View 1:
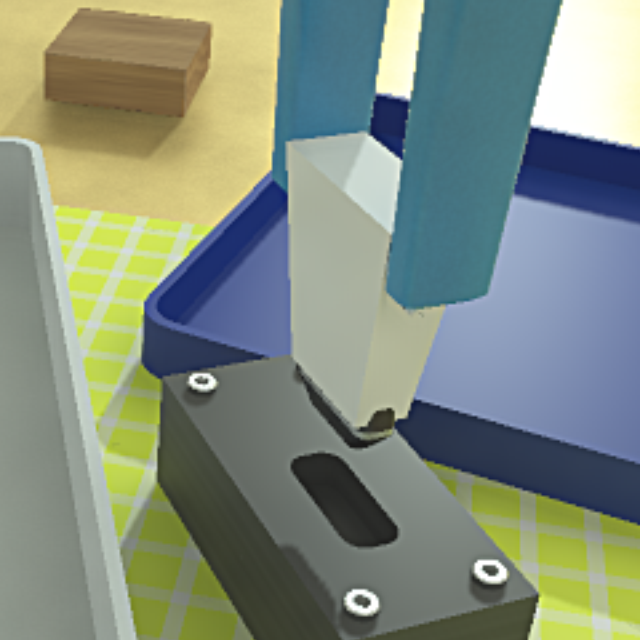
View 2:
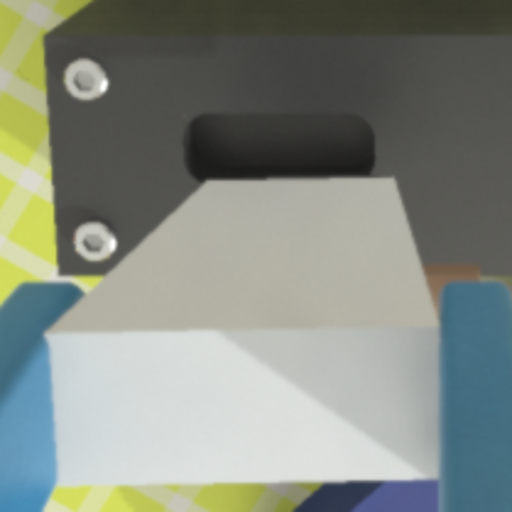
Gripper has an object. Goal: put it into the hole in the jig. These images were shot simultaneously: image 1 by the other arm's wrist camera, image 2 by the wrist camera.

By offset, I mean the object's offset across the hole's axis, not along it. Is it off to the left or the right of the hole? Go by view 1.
left

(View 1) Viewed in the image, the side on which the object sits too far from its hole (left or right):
Left

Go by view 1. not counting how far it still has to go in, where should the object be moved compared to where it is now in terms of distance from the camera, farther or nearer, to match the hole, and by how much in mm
nearer, 5.0 mm

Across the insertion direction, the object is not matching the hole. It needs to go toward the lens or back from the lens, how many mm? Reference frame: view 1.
Toward the lens, 5.0 mm.
